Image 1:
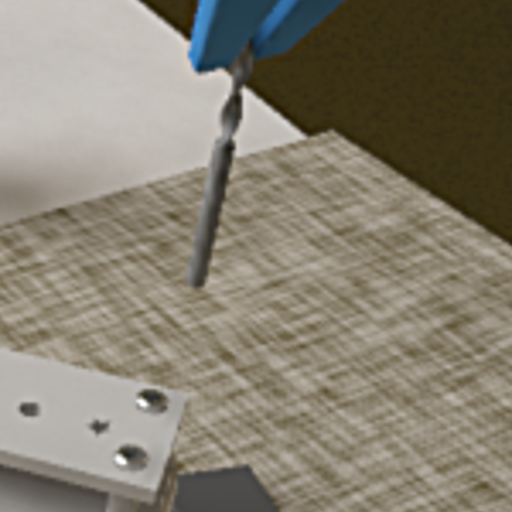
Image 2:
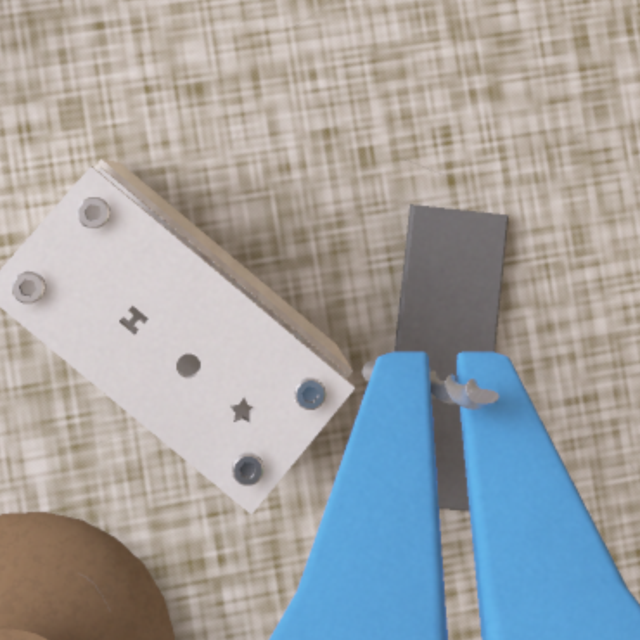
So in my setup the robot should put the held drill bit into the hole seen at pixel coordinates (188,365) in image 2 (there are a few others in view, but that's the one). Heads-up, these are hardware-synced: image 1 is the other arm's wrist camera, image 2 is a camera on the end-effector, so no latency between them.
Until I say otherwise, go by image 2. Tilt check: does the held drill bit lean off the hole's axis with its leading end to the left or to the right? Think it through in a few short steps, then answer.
Leading end at (372, 371)
50 mm back along its center line: (464, 392)
If it were straight, that would be at (426, 443)
The difference has a component of 39.4 px to the right
At about 8.71 px/mm, that's 39.4 / 8.71 = 4.5 mm
Its tail end leans asin(4.5 / 50) = 5° that way, so its leading end points to the left
=> left
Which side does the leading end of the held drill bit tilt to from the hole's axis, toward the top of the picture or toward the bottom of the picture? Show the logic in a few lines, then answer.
Leading end at (372, 371)
50 mm back along its center line: (464, 392)
If it were straight, that would be at (426, 443)
The difference has a component of 49.5 px toward the top of the picture
At about 8.94 px/mm, that's 49.5 / 8.94 = 5.5 mm
Its tail end leans asin(5.5 / 50) = 6° that way, so its leading end points toward the bottom of the picture
=> down
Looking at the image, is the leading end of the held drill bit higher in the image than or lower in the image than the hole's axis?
higher
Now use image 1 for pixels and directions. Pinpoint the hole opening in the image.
(30, 409)
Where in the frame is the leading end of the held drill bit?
(194, 284)
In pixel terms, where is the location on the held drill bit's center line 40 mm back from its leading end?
(243, 54)
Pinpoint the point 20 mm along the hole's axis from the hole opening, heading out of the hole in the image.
(43, 314)
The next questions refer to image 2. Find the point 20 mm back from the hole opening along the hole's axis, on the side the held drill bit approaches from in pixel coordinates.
(183, 386)
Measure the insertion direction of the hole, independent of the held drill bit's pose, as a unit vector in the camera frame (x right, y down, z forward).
[-0.11, 0.05, 0.99]
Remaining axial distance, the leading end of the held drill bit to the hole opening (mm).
18.9 mm
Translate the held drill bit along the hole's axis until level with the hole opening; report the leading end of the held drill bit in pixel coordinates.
(359, 353)
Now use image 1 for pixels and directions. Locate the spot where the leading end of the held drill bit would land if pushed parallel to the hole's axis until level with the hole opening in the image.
(177, 373)
